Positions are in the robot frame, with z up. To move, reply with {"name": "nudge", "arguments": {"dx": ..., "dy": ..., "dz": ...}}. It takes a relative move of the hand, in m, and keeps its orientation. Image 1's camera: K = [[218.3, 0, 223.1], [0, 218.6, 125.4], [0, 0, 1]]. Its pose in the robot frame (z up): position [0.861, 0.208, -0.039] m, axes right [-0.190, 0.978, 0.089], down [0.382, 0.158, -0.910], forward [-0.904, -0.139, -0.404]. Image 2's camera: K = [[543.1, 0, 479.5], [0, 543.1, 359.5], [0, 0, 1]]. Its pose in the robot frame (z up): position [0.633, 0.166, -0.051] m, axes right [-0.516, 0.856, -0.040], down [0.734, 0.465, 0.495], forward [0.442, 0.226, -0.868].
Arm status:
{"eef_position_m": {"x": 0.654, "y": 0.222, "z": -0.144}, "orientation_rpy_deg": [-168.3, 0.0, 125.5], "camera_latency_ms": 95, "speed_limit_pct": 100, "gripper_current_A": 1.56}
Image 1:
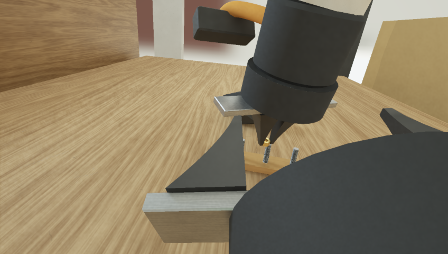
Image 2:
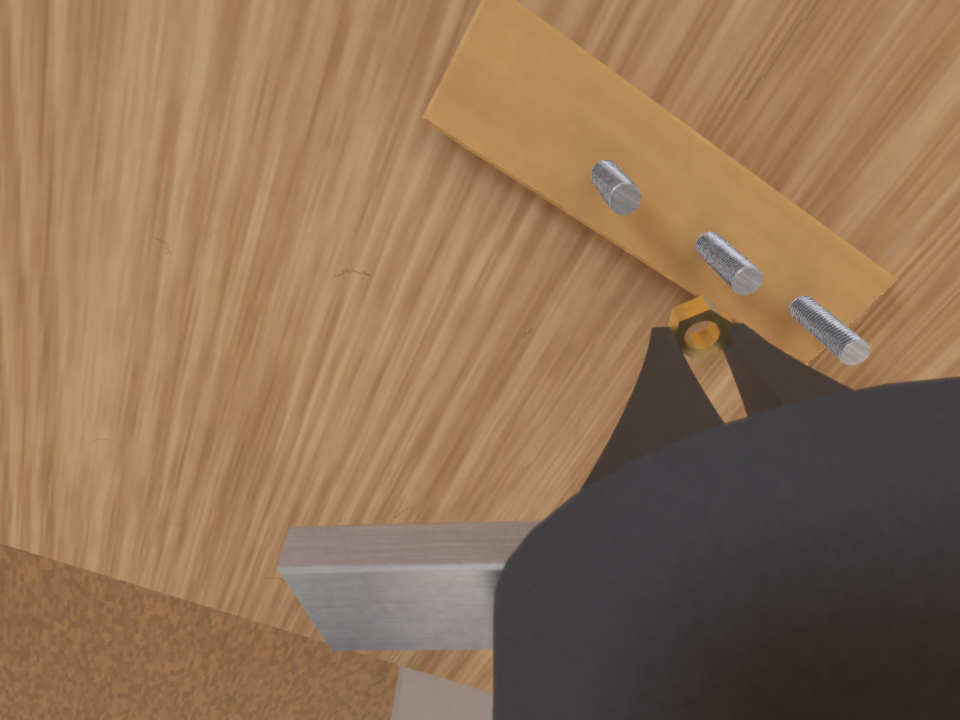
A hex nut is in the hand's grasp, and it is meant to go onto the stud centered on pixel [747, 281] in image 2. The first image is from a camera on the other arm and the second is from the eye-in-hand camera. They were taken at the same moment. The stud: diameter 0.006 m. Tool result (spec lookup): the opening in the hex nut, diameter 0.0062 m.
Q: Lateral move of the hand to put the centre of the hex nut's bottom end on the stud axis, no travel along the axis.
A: {"name": "nudge", "arguments": {"dx": -0.011, "dy": 0.006, "dz": 0.000}}
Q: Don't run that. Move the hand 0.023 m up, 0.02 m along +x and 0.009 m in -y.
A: {"name": "nudge", "arguments": {"dx": 0.020, "dy": -0.009, "dz": 0.023}}
